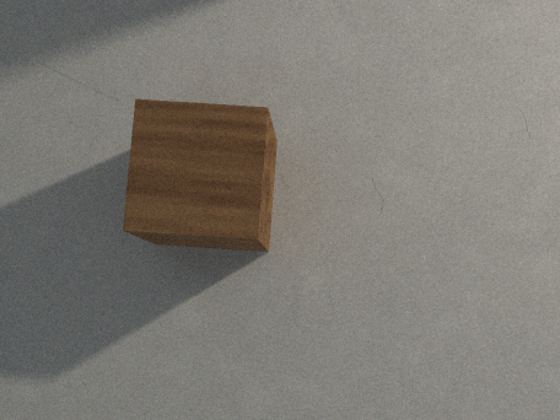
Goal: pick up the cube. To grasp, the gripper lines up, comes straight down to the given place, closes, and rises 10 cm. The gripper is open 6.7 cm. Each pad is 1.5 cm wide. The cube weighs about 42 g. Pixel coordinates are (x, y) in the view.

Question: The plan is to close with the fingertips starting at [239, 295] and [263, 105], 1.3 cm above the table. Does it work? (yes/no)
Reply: yes
